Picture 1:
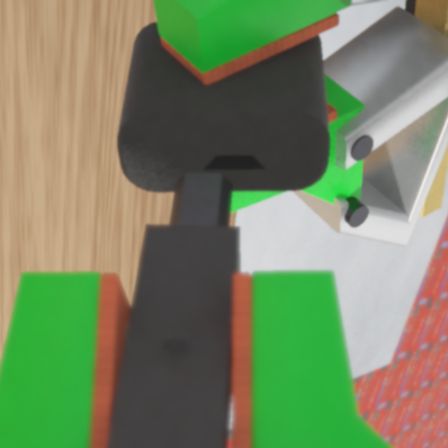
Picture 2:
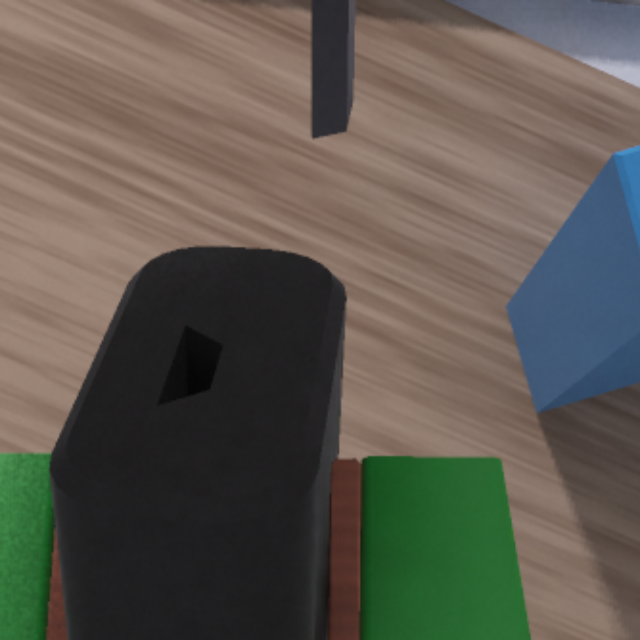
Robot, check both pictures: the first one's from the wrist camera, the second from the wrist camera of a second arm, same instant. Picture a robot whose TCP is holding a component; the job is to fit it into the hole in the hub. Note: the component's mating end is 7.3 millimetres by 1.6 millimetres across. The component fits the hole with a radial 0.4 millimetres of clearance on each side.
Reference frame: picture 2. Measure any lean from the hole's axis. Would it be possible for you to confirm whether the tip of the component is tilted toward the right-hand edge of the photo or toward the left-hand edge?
It is tilted toward the right-hand edge.
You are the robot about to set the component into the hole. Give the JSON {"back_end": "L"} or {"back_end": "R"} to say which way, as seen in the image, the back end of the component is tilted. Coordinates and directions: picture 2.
{"back_end": "L"}
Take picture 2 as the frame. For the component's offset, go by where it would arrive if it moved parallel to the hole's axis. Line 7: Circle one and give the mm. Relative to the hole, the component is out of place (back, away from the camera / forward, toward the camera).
Back, away from the camera, 3 mm
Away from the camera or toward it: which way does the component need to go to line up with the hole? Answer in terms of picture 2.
toward
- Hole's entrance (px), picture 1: [234, 162]
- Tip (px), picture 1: [204, 177]
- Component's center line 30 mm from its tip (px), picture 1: [180, 368]
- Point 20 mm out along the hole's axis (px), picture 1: [231, 261]
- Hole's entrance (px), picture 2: [194, 365]
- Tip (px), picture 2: [334, 117]
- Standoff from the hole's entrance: 12 mm
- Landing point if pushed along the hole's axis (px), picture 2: [325, 344]
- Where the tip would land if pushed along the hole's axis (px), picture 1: [207, 121]
